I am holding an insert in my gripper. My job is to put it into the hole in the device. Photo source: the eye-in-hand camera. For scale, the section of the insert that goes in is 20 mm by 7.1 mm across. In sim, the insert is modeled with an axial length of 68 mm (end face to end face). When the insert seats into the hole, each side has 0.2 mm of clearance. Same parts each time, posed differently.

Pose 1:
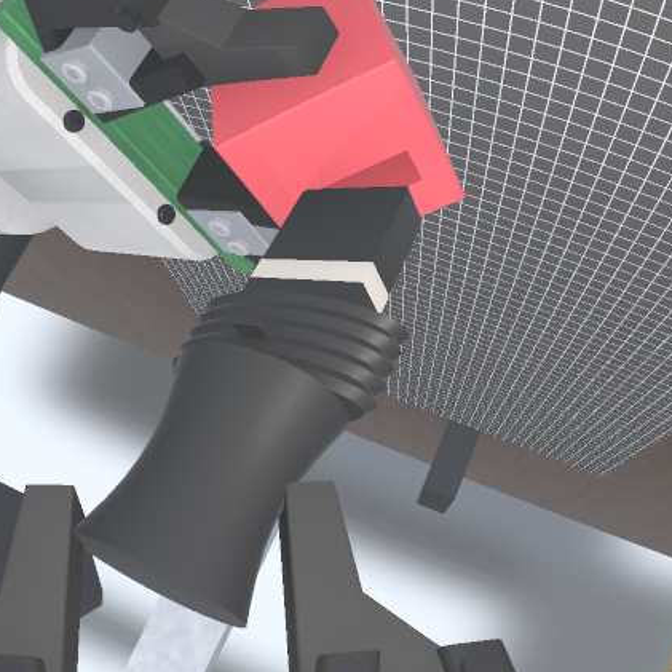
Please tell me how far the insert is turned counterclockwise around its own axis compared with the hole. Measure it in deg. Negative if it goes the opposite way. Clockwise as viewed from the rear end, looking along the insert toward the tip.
-2
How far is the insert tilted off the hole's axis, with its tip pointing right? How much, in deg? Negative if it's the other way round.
31
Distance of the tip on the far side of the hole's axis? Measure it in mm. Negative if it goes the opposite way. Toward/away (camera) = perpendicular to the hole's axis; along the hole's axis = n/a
-1.8
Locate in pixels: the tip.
[363, 202]
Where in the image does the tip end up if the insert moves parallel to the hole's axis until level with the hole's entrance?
[357, 181]
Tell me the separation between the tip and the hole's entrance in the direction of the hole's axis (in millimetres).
5.3 mm

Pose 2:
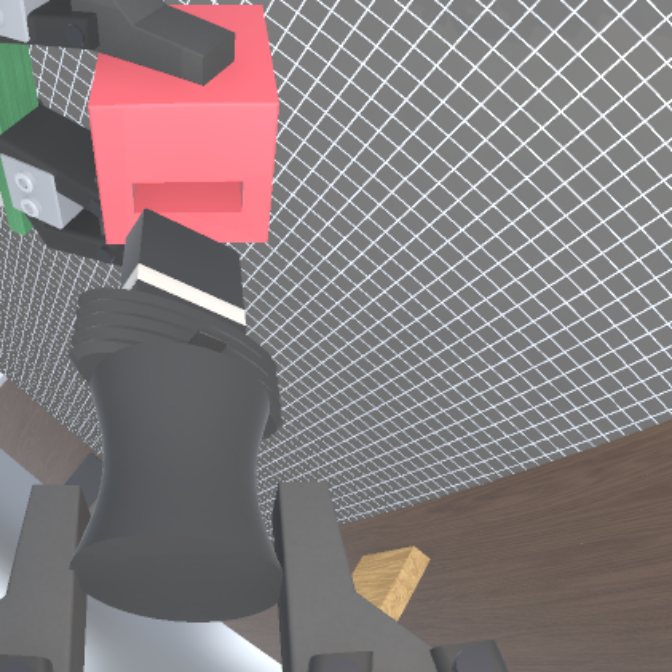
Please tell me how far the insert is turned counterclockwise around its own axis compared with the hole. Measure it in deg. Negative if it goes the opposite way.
-31
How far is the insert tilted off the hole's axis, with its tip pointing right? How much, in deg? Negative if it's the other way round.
0
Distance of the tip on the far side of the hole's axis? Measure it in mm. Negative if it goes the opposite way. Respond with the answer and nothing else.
4.9
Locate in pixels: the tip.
[183, 242]
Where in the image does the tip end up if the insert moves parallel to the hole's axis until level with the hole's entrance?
[183, 216]
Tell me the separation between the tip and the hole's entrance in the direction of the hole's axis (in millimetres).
7.0 mm

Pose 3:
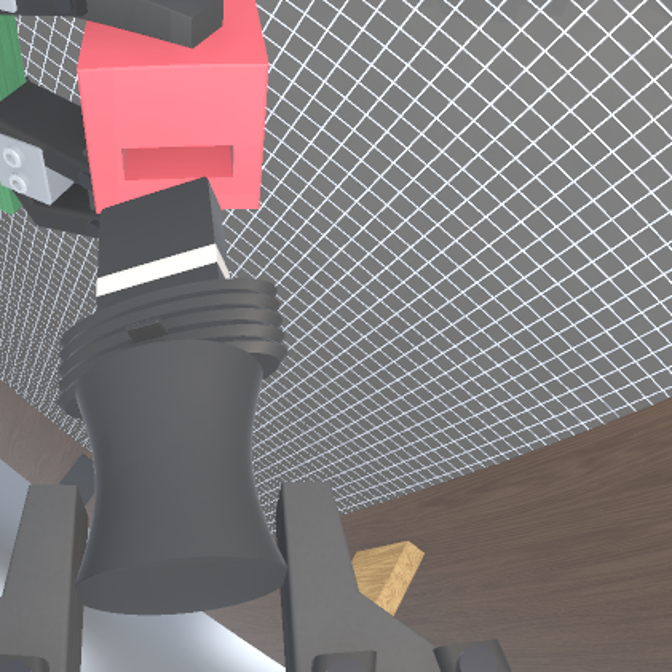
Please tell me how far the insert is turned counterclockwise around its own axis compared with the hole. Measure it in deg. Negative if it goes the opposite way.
19
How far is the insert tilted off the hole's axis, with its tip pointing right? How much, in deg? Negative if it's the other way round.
-2
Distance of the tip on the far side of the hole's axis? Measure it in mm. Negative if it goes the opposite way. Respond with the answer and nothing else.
1.7
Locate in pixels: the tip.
[160, 205]
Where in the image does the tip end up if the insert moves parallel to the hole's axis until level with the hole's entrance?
[160, 170]
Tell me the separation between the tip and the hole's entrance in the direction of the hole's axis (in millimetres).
10.0 mm

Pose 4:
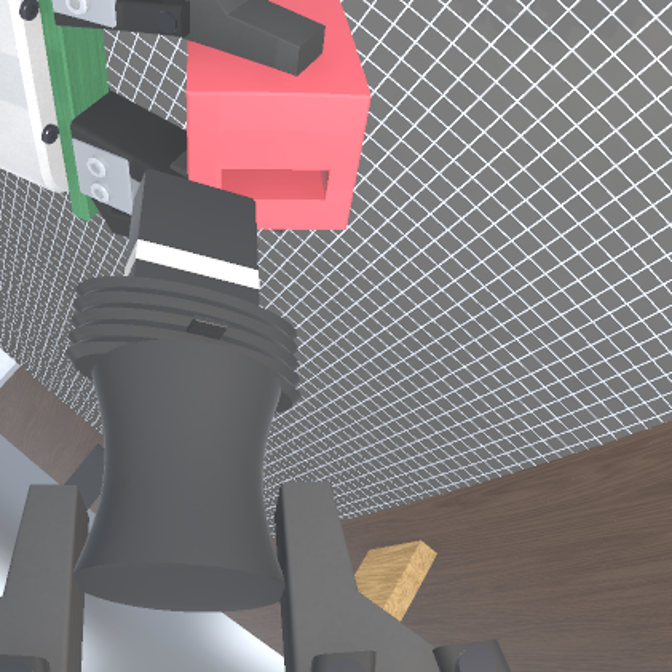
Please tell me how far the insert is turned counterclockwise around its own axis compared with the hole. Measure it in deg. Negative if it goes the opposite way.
-21
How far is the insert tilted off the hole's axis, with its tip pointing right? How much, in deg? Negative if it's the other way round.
1
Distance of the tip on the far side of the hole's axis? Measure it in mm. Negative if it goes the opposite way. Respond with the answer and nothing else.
-7.0
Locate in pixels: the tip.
[194, 196]
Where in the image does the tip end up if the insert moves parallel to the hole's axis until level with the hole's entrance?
[195, 160]
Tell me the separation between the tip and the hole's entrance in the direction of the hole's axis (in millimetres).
10.3 mm

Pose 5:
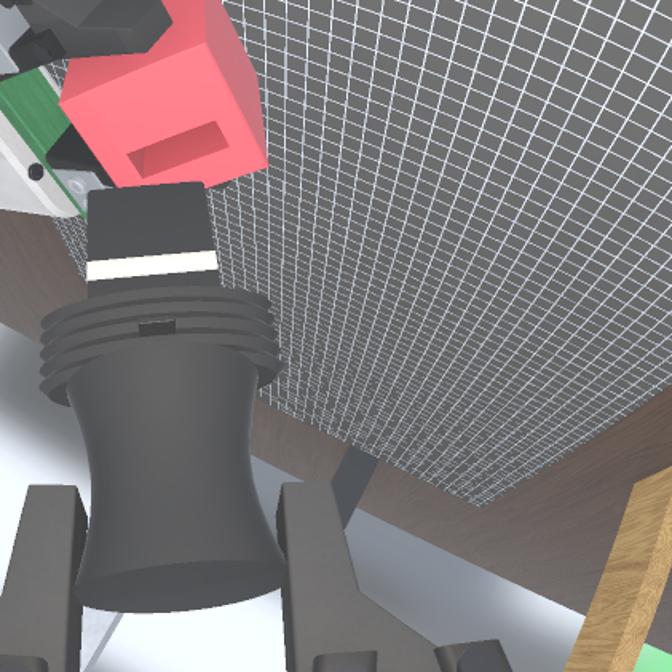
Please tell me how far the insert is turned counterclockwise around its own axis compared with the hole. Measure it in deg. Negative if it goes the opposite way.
-24
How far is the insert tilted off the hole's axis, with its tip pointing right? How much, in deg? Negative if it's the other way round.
-6
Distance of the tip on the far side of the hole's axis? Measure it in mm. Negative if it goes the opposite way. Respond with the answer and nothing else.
-8.4
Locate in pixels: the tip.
[146, 199]
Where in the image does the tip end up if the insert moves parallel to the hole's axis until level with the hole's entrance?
[152, 116]
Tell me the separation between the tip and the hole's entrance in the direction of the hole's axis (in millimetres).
25.7 mm

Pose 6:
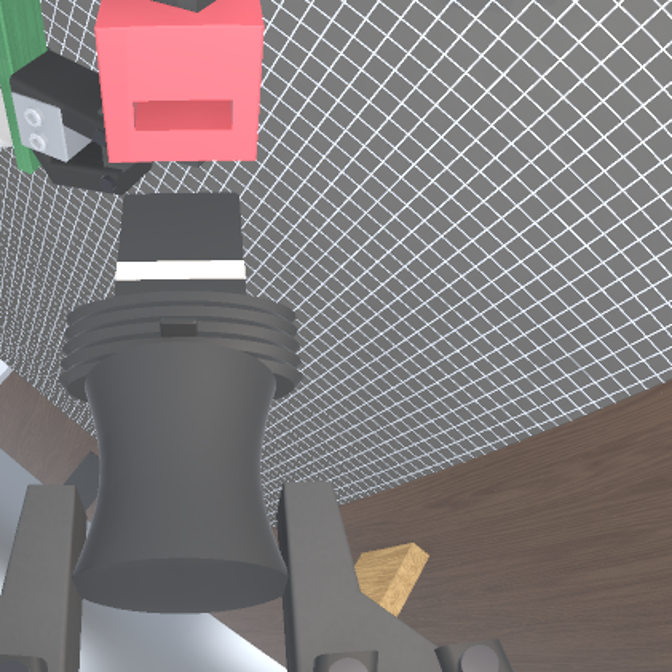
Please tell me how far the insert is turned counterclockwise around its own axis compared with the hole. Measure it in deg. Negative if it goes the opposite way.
0
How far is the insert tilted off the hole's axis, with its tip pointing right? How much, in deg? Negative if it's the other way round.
0
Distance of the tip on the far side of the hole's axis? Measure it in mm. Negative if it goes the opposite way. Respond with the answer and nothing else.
0.0
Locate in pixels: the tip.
[181, 207]
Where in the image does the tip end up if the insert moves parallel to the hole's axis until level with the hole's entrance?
[183, 115]
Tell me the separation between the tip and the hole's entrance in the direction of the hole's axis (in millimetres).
28.8 mm

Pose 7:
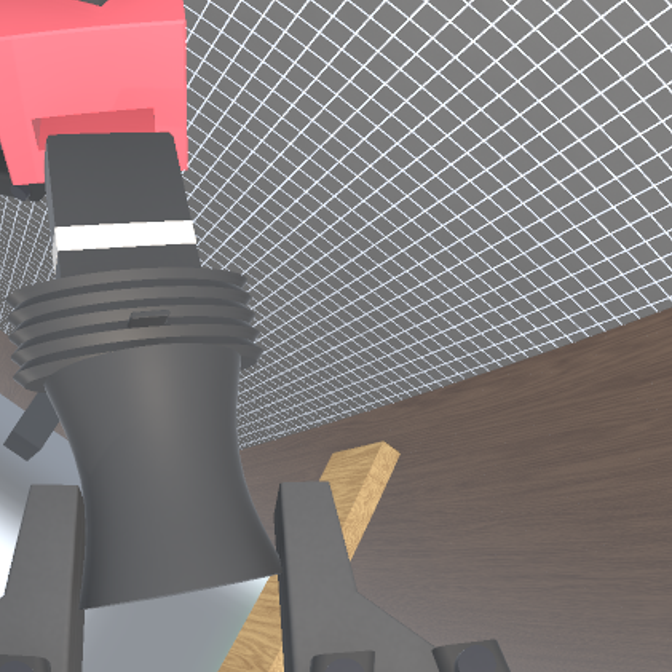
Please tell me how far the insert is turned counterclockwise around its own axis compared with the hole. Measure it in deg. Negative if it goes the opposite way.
-13
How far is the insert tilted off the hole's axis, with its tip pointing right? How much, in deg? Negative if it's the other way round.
-6
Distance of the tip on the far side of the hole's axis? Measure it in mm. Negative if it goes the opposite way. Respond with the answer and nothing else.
-3.2
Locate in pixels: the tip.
[107, 146]
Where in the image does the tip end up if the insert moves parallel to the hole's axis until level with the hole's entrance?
[106, 115]
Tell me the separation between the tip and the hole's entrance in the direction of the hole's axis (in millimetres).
7.4 mm

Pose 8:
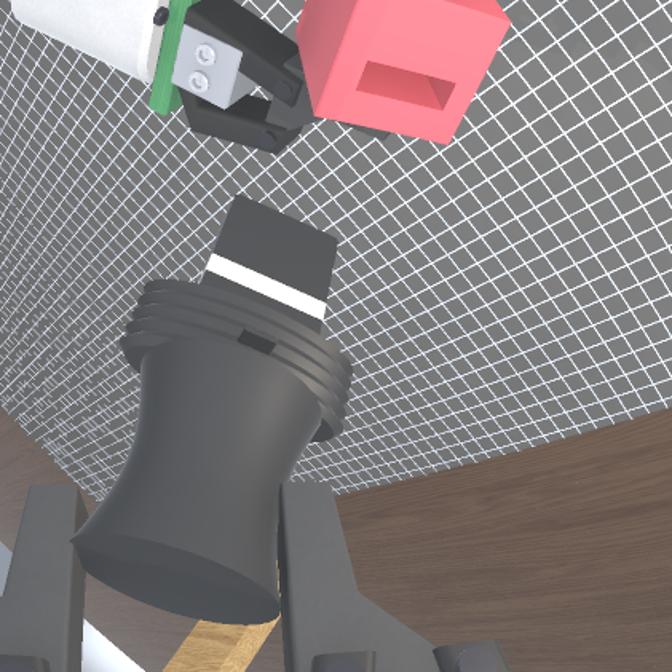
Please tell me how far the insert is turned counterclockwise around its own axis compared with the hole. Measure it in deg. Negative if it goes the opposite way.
-7
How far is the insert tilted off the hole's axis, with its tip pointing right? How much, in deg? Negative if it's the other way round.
14
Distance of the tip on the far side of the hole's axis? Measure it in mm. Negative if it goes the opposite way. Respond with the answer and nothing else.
0.6
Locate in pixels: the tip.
[280, 228]
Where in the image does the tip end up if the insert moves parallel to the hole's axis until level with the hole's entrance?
[267, 123]
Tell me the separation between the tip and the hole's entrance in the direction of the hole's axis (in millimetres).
32.7 mm
